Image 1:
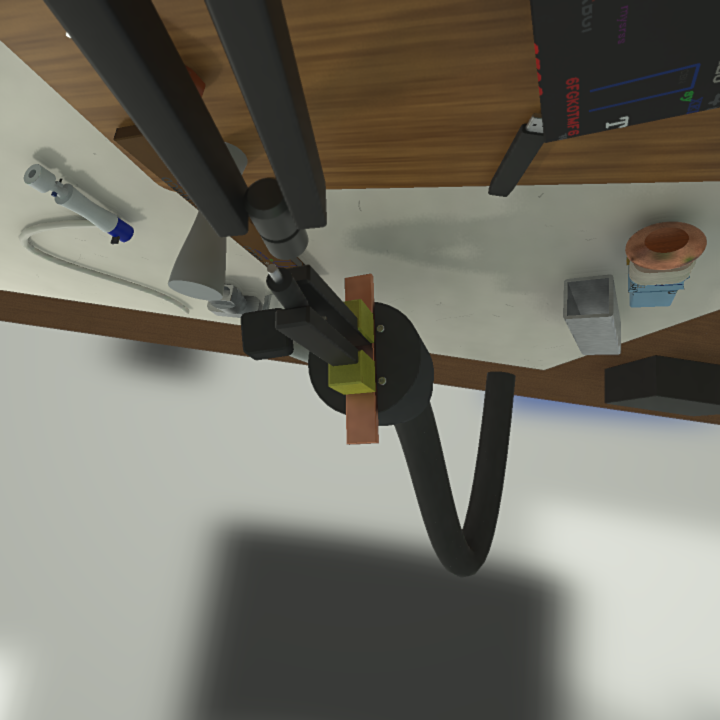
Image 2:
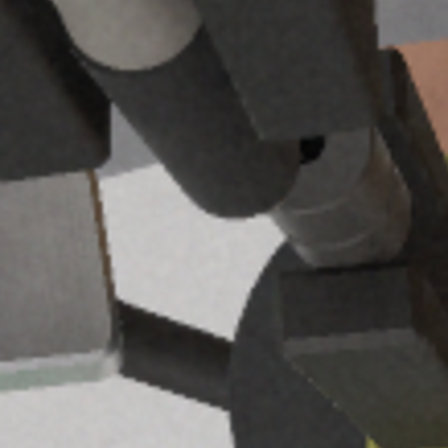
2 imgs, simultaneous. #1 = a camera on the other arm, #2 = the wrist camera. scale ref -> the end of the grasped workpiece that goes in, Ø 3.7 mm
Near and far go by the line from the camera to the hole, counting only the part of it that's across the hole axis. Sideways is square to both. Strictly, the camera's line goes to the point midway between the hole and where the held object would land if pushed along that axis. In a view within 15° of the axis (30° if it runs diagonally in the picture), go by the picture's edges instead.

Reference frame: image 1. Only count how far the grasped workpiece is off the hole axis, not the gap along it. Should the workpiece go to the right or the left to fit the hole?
It should go to the right.
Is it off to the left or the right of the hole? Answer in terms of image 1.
left
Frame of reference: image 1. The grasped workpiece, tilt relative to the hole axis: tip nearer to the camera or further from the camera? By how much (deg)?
1 degree nearer
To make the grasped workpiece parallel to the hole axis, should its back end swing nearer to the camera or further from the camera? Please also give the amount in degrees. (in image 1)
1 degree nearer
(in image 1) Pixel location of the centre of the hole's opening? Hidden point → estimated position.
(288, 241)
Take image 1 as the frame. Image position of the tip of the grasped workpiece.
(271, 268)
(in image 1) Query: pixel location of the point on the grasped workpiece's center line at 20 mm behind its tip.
(286, 290)
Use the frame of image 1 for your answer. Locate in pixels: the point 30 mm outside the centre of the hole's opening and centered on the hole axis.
(307, 282)
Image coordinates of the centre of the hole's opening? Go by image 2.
(302, 141)
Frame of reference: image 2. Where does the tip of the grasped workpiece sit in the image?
(262, 195)
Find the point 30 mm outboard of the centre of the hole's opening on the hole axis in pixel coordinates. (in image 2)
(215, 5)
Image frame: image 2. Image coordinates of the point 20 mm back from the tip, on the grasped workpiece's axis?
(203, 104)
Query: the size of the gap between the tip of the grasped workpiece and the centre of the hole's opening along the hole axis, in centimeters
1.47
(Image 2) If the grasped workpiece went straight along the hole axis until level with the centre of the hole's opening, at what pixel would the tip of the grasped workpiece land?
(301, 244)
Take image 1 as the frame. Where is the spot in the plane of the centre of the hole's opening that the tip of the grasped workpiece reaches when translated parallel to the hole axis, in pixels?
(258, 247)
